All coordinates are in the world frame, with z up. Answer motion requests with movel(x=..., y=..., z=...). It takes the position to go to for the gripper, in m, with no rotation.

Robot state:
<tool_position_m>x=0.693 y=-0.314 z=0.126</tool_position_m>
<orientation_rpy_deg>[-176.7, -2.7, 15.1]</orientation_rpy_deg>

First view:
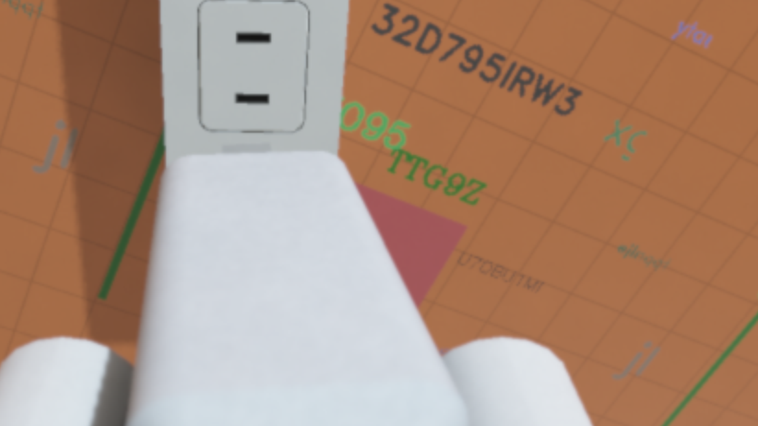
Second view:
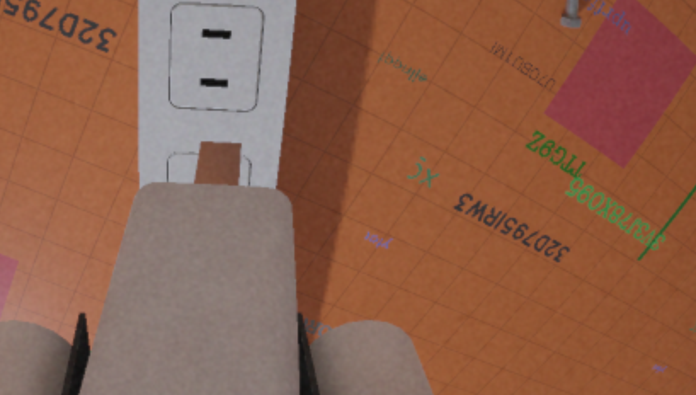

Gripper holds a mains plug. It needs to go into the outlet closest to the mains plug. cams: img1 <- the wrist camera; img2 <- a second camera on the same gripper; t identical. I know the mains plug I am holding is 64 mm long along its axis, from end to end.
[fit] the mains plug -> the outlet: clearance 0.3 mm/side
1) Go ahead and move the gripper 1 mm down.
movel(x=0.693, y=-0.314, z=0.125)
